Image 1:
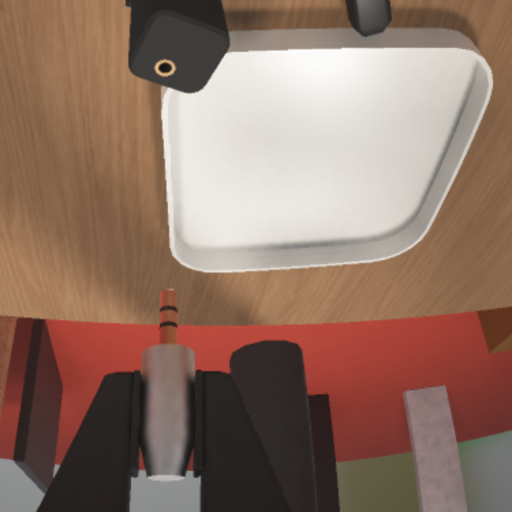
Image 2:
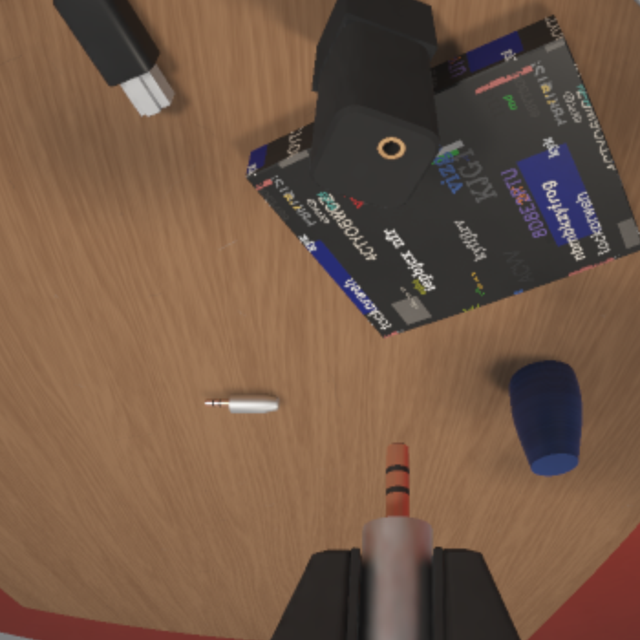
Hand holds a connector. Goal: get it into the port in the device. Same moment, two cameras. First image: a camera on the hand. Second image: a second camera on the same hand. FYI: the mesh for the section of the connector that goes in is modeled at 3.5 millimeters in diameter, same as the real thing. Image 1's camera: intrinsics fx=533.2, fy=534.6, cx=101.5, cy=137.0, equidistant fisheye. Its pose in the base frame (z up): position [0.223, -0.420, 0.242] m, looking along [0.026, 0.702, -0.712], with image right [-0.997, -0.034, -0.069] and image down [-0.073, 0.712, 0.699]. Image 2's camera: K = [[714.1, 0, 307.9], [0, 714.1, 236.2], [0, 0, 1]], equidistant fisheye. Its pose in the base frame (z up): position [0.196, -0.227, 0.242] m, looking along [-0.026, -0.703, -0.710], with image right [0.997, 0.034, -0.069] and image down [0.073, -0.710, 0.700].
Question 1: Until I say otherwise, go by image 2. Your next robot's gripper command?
It's lined up and straight, so slide it straight in.
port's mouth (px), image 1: (165, 67)
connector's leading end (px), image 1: (168, 291)
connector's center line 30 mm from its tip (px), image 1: (167, 434)
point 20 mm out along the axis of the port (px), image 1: (166, 112)
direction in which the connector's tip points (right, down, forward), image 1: [0.07, -0.69, 0.72]
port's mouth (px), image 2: (391, 148)
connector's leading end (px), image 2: (397, 445)
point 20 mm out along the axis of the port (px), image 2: (393, 207)
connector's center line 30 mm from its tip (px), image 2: (395, 635)
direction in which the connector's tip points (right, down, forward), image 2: [0.07, -0.70, 0.71]
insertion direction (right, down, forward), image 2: [0.07, -0.70, 0.71]
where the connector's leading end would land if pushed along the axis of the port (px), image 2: (392, 147)
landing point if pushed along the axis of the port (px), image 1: (164, 68)
